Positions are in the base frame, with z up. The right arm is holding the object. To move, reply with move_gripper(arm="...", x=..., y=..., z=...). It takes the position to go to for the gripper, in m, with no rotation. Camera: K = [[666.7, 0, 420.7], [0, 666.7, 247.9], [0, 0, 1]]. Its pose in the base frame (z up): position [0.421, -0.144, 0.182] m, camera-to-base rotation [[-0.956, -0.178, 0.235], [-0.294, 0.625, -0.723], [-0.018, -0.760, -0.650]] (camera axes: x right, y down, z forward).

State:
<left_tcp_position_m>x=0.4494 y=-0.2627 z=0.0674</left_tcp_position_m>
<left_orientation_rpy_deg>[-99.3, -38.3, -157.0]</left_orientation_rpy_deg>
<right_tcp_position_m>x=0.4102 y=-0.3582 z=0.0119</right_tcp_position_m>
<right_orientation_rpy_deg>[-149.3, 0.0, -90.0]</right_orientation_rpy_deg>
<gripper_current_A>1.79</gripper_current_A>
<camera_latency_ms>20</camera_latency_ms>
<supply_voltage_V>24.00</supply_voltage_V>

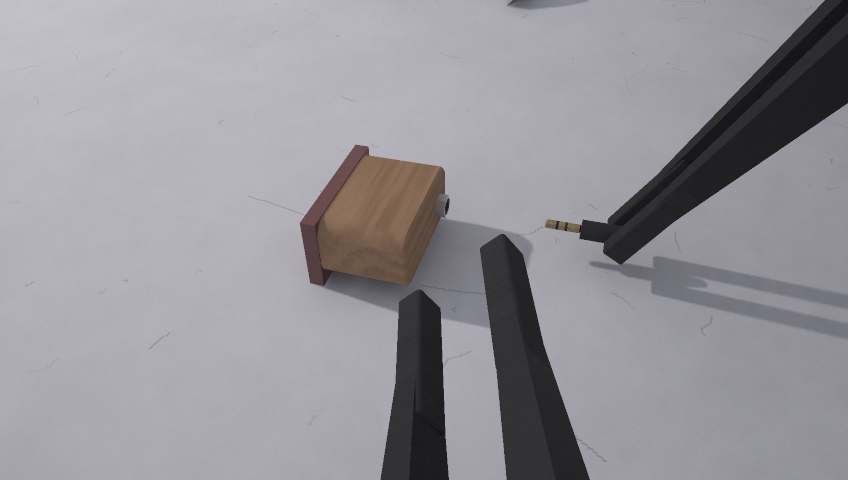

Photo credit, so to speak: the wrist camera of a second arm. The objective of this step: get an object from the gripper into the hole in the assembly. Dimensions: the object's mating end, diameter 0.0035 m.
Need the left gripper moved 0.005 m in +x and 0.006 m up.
move_gripper(arm="left", x=0.4544, y=-0.2627, z=0.0734)
